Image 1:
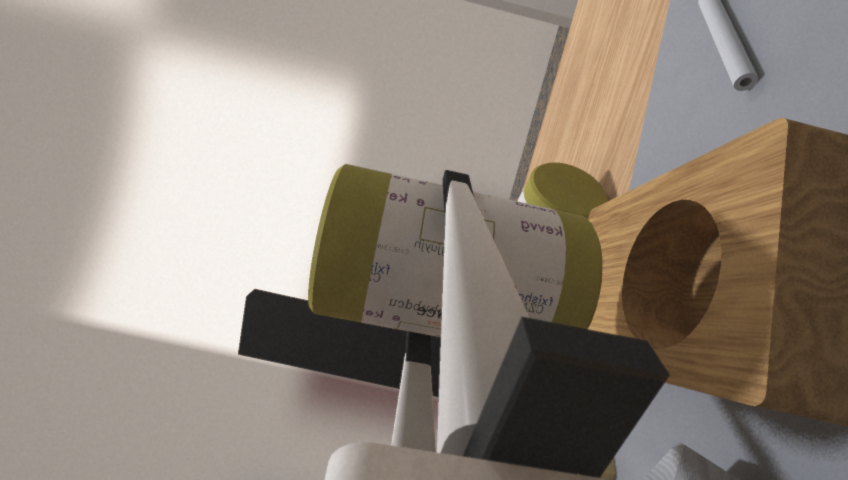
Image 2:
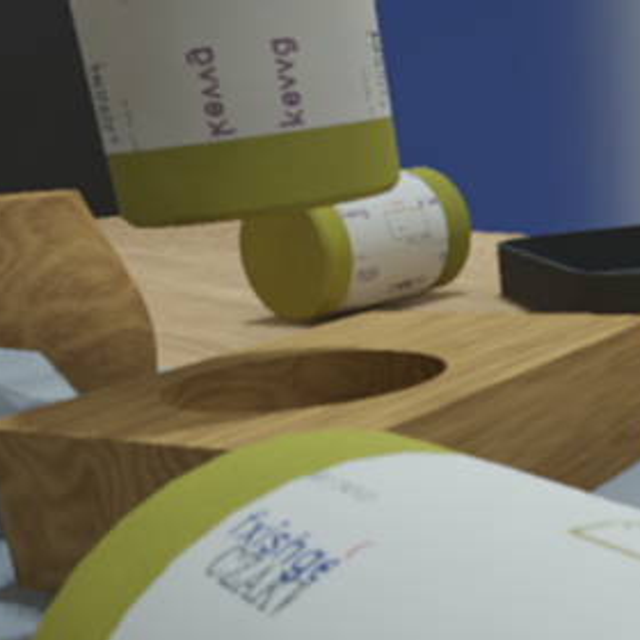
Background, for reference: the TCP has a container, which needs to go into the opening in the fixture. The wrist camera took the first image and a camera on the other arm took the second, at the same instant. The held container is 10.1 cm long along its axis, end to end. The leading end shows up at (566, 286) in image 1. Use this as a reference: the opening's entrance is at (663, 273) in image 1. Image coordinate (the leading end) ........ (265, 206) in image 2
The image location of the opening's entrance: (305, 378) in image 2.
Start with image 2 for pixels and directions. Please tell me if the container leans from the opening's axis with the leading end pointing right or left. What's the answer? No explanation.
Right
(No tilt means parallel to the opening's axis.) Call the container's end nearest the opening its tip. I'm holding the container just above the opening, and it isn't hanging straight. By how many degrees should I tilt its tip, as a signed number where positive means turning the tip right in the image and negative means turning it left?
-3°
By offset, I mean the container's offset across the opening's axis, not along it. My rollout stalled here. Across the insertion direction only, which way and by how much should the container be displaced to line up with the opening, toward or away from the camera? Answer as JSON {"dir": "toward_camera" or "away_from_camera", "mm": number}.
{"dir": "toward_camera", "mm": 15.5}
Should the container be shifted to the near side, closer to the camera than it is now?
Yes
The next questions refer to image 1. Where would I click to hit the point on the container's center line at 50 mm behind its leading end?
(451, 262)
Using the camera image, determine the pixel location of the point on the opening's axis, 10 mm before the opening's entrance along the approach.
(640, 267)
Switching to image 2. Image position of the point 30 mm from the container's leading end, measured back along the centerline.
(236, 59)
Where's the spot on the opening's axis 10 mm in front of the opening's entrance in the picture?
(299, 331)
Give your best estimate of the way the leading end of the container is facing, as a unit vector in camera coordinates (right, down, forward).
[0.12, 0.93, 0.35]
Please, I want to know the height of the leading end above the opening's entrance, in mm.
35.2 mm
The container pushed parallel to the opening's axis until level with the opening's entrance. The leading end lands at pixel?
(288, 367)
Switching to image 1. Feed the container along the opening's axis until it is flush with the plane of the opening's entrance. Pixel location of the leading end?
(645, 304)
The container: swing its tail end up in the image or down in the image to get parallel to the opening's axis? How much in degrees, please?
Up, 1 degree
